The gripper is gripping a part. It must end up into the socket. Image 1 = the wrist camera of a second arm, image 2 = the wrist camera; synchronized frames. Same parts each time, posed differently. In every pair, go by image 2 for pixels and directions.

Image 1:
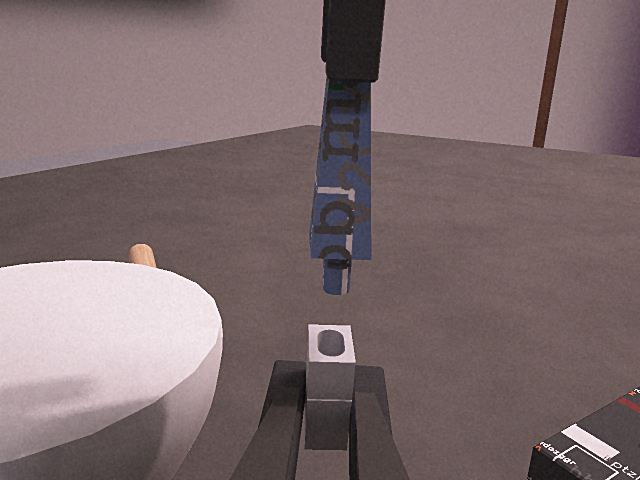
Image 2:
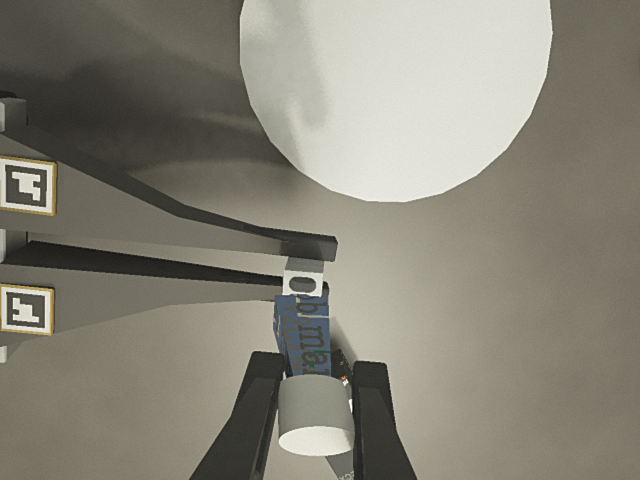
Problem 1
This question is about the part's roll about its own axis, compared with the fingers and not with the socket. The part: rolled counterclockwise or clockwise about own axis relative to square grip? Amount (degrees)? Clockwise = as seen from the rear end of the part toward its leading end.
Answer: 0.0°
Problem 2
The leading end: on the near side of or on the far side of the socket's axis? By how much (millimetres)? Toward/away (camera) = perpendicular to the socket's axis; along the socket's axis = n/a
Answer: far side, 0.1 mm
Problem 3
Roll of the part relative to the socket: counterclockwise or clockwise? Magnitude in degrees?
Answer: 0.0°
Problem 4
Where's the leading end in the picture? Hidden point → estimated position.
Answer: (298, 301)
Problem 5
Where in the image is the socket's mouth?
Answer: (302, 284)
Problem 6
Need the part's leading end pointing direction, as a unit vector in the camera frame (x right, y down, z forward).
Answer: [-0.10, -0.30, 0.95]

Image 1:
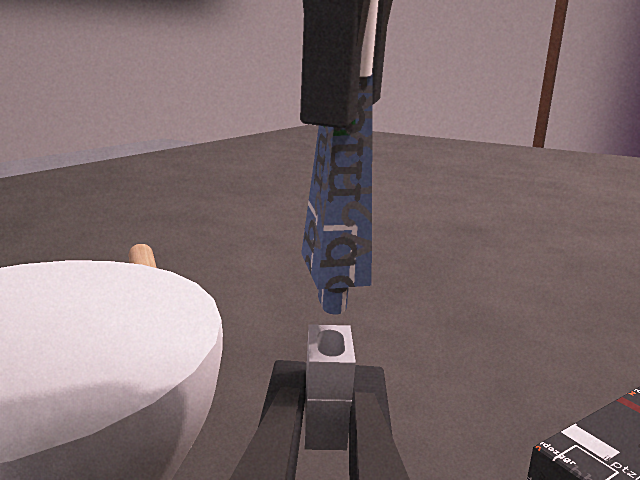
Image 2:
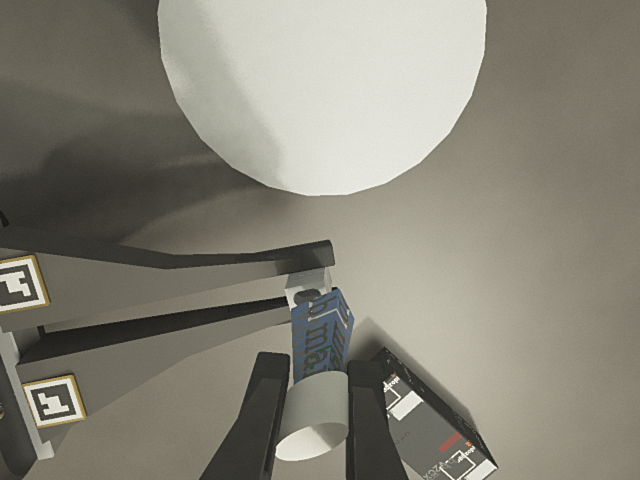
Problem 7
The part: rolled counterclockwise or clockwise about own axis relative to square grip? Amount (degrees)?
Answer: counterclockwise, 29.9°
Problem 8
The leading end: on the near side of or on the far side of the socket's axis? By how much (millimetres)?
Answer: near side, 1.9 mm
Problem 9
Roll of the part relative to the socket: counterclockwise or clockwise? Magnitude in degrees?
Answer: counterclockwise, 11.5°
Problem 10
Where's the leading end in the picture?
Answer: (323, 302)
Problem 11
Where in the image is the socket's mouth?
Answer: (307, 297)
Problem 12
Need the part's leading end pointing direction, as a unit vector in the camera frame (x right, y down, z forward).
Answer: [0.04, -0.29, 0.96]

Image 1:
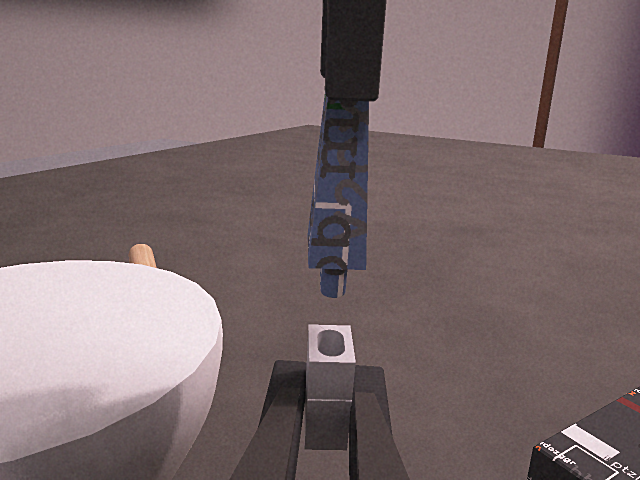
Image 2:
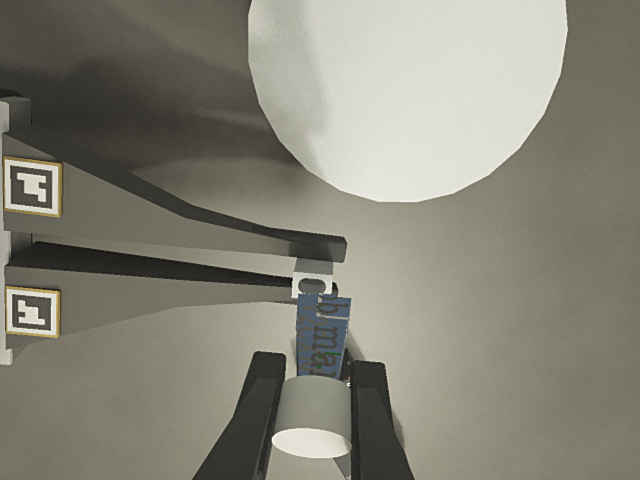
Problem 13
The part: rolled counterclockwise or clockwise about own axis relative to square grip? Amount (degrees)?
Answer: 0.0°
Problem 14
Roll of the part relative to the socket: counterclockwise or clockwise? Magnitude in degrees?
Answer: 0.0°
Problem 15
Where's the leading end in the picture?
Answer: (324, 300)
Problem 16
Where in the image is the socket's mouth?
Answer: (312, 286)
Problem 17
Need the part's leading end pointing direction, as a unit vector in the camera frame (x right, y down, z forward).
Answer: [0.04, -0.31, 0.95]

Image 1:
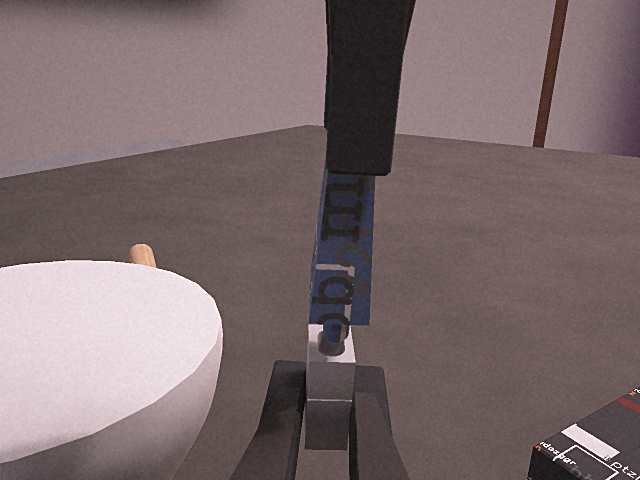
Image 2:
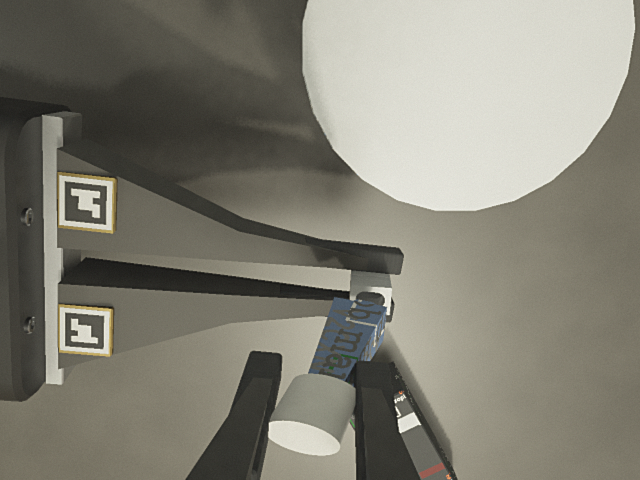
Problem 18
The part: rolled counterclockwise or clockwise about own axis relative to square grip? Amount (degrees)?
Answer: clockwise, 0.1°
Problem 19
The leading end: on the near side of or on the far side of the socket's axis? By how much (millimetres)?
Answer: far side, 0.3 mm
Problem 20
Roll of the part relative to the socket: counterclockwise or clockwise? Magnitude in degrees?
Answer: clockwise, 1.5°
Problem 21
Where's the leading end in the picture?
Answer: (363, 308)
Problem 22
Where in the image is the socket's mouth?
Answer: (370, 300)
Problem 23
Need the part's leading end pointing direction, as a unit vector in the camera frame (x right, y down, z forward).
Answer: [0.26, -0.26, 0.93]
